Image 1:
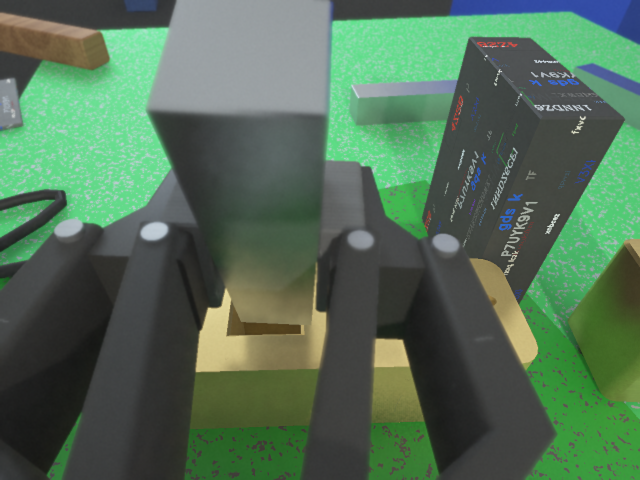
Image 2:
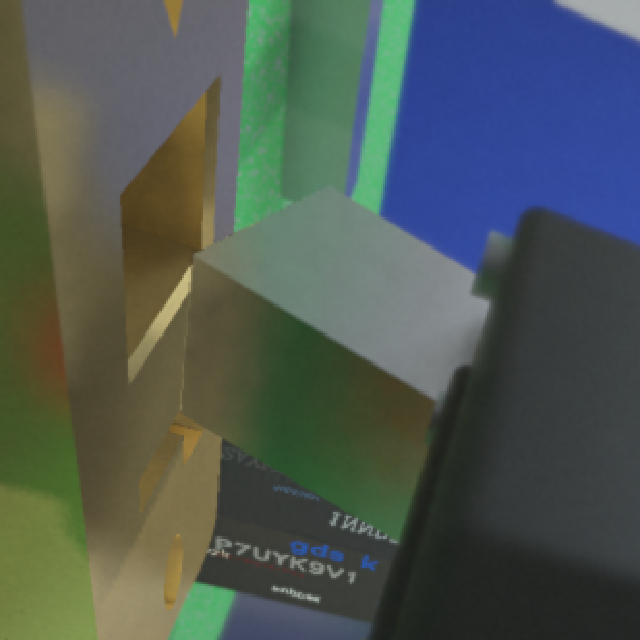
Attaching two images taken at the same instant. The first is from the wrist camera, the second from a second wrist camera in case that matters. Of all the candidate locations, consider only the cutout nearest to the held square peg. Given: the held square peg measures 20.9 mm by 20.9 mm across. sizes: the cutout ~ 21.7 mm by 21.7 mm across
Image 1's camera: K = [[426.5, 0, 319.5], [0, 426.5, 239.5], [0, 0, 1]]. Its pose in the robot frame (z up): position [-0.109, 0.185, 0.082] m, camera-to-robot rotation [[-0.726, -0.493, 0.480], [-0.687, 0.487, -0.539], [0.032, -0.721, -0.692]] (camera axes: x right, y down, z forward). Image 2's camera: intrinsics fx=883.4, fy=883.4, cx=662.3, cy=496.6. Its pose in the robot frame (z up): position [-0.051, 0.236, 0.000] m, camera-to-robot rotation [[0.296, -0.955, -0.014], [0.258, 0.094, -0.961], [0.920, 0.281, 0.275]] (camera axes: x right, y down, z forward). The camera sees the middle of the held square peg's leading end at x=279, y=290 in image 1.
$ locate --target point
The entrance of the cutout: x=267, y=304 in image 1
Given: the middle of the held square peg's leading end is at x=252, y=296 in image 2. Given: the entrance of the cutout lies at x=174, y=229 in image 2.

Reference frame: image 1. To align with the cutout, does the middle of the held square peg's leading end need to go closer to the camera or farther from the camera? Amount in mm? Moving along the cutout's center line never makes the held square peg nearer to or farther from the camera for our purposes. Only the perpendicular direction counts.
farther, 1.7 mm
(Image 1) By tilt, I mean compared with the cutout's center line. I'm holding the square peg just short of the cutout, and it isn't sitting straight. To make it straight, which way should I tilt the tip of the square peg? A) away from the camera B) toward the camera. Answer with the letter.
B
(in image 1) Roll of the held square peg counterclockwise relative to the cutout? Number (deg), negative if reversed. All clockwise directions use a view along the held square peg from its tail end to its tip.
-4
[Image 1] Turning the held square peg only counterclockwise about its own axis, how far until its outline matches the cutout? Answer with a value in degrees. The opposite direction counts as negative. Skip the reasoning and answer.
4
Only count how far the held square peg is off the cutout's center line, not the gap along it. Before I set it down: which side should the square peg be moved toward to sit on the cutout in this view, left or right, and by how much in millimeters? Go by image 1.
Left, 4.1 millimeters
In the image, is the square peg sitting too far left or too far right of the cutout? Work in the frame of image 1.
Right
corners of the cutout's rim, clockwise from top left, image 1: x=236, y=279, x=300, y=278, x=301, y=332, x=229, y=333
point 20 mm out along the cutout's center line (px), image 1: x=263, y=262
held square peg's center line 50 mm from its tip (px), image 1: x=268, y=208
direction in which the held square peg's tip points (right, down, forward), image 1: [-0.04, 0.45, 0.89]
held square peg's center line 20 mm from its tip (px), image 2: x=412, y=391
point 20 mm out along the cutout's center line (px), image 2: x=370, y=296
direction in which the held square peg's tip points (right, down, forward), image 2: [-0.86, -0.51, -0.03]
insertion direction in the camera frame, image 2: [-0.92, -0.28, -0.27]
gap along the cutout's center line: 8.4 mm
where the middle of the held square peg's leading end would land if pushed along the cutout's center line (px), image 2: x=169, y=269
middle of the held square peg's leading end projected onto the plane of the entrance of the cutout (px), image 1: x=280, y=307
